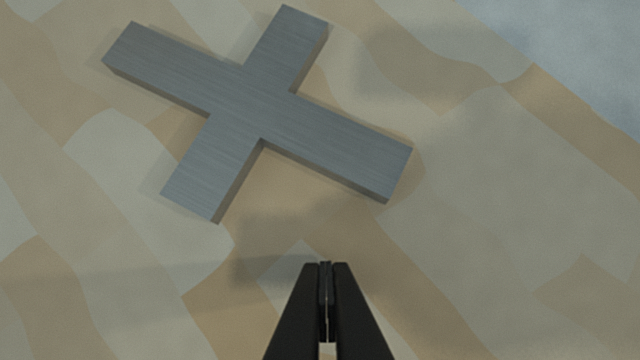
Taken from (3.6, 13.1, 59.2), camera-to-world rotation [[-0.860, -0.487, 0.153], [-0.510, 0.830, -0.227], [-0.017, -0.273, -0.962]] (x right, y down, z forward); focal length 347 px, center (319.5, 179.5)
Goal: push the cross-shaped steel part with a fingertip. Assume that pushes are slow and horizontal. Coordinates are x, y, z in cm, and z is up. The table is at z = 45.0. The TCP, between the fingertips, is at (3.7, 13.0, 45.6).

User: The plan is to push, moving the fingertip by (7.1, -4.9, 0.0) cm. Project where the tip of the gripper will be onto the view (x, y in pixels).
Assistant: (243, 93)

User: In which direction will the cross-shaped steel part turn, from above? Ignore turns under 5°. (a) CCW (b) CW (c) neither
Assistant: c

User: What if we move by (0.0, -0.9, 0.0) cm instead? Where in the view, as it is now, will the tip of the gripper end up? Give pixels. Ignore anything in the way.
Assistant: (337, 255)
